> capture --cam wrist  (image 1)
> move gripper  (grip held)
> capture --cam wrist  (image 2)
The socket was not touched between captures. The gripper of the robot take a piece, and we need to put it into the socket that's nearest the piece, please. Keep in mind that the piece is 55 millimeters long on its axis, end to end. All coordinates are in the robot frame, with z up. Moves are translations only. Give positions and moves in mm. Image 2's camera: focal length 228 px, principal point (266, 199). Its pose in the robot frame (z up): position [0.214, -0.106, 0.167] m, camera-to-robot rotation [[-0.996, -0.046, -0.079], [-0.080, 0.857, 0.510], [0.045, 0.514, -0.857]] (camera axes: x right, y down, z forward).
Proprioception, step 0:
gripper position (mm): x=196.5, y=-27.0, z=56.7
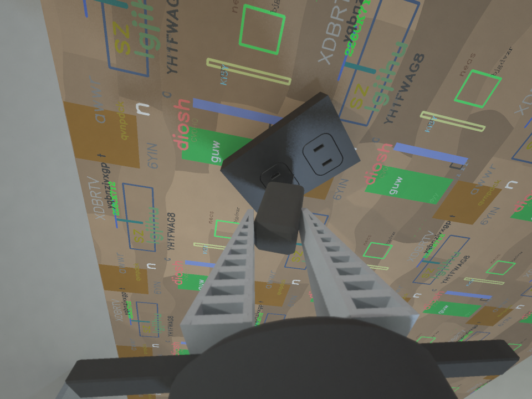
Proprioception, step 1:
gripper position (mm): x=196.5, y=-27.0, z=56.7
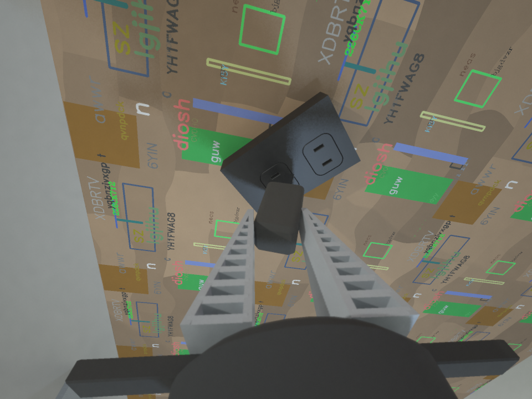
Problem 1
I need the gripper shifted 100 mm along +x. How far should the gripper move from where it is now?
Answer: x=100.0, y=0.0, z=0.0
